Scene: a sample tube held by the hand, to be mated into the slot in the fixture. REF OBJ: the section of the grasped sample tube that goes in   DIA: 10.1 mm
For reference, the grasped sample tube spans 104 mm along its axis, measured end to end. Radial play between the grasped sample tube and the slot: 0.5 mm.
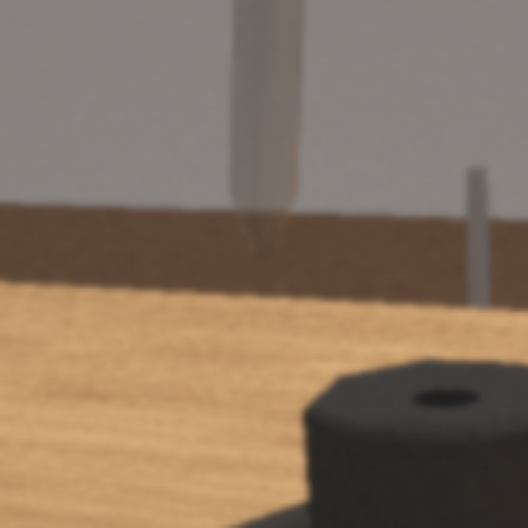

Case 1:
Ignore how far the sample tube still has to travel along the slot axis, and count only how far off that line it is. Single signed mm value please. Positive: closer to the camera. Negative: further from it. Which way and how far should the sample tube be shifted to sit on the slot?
-11
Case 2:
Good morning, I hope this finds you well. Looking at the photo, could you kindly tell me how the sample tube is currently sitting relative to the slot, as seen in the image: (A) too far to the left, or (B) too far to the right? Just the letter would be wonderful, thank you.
A
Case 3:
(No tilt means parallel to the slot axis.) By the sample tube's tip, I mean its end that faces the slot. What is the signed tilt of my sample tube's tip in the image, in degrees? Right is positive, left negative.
-5°
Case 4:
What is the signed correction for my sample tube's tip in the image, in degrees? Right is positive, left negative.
5°
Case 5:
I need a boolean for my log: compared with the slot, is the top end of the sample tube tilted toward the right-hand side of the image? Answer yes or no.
yes
